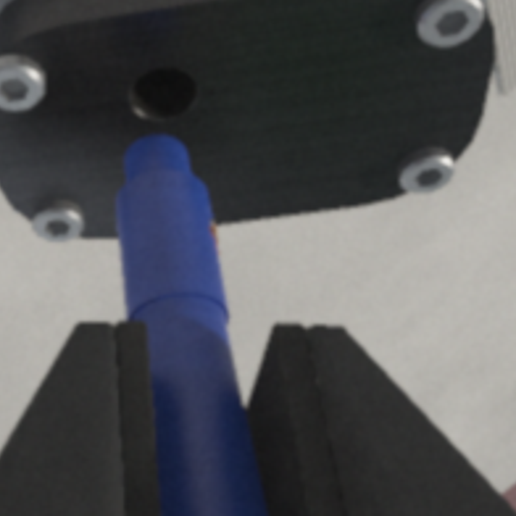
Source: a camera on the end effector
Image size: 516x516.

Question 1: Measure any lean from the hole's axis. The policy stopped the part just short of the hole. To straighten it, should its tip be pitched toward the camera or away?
Its tip should be pitched away from the camera.
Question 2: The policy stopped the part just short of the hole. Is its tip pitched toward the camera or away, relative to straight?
Its tip is pitched toward the camera.
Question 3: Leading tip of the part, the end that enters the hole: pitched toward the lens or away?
Toward the lens
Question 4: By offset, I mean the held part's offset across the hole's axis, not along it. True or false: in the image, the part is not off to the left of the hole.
False
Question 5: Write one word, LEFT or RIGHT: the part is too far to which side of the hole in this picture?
LEFT
